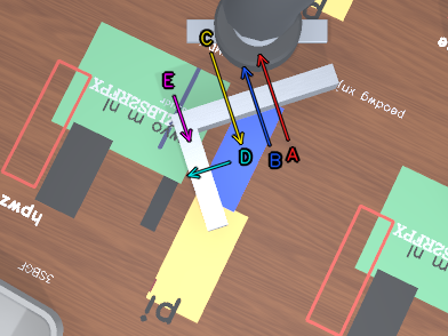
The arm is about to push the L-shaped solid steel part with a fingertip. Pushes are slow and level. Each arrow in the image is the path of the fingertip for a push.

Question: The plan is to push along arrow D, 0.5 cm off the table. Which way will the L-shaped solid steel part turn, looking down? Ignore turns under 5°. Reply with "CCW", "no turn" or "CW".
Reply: CW
